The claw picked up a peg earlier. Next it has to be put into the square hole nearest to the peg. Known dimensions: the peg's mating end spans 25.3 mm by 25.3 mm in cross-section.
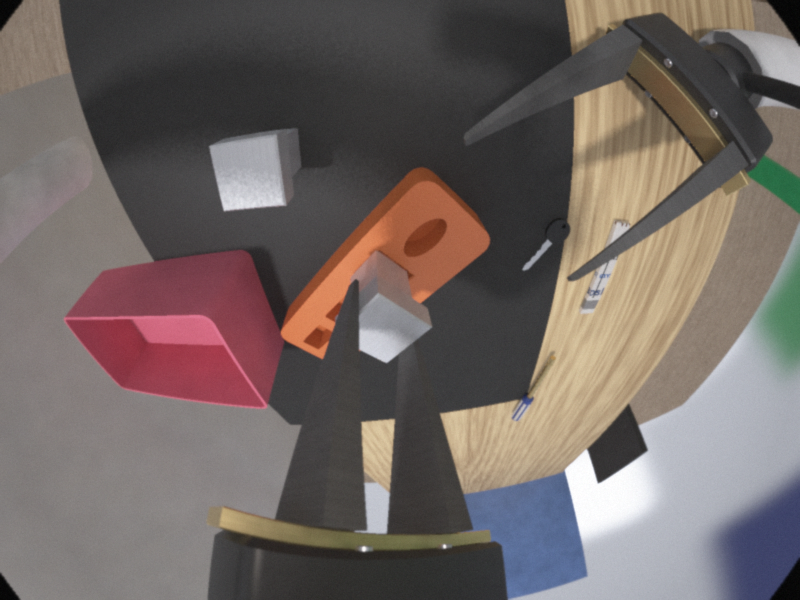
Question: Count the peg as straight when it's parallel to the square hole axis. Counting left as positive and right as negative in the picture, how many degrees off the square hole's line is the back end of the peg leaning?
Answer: -3.3°

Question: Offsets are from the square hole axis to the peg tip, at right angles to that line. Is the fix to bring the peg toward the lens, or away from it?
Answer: Away from the lens, 5.1 mm.

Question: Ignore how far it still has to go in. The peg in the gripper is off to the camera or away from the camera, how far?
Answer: To the camera, 5.1 mm.

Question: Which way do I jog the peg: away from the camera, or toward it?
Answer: away

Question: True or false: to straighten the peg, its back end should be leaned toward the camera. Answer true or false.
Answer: false

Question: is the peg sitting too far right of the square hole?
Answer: no

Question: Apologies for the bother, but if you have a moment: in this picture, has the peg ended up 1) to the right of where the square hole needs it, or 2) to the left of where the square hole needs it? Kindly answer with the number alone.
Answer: 2

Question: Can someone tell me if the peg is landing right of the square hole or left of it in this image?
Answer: It's landing left of it.
